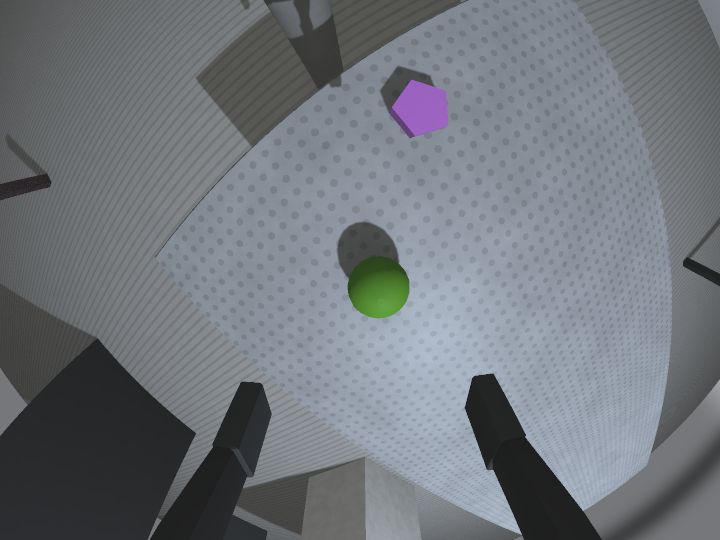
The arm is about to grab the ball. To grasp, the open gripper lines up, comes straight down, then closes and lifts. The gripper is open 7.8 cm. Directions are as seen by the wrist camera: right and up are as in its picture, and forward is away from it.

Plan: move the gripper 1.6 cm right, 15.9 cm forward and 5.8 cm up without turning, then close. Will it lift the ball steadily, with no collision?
No.
